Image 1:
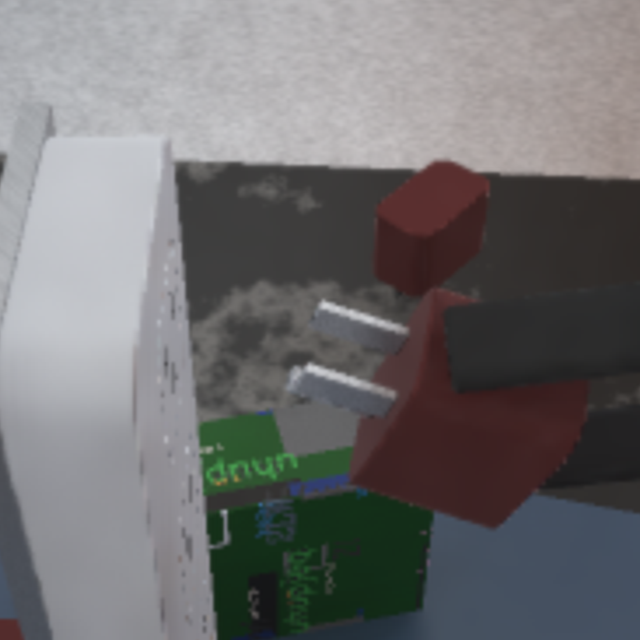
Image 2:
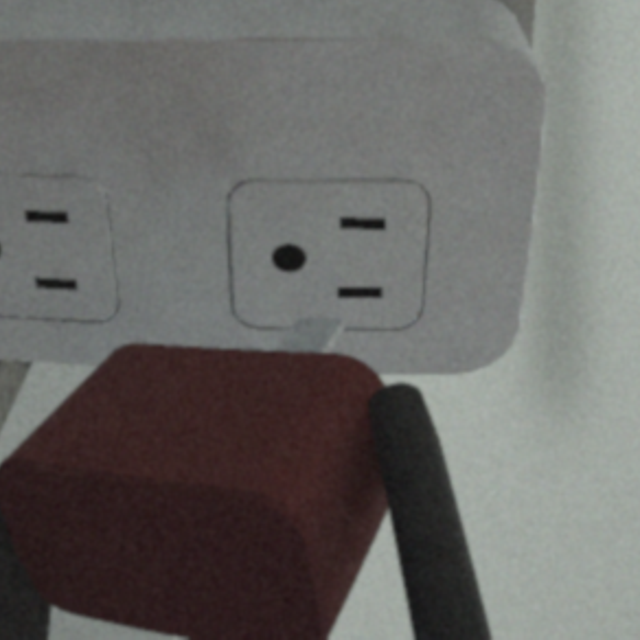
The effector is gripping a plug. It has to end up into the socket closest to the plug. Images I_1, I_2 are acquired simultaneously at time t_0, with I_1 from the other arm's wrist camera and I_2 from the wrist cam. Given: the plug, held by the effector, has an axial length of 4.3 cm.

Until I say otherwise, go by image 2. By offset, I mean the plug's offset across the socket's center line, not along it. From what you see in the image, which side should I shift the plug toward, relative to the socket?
The right

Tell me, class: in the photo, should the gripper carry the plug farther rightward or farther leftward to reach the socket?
It should carry it farther rightward.

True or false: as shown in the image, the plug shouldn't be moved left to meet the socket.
True

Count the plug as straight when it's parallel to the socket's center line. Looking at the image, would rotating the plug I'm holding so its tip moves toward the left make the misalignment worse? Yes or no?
No

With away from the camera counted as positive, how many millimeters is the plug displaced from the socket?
3.1 mm

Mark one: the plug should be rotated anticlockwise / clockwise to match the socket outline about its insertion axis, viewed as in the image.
clockwise

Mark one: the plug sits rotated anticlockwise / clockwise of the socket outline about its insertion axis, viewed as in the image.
anticlockwise

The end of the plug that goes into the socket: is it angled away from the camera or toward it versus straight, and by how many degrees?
Away from the camera, 6°

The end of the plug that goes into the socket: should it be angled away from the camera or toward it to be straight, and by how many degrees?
Toward the camera, 6°
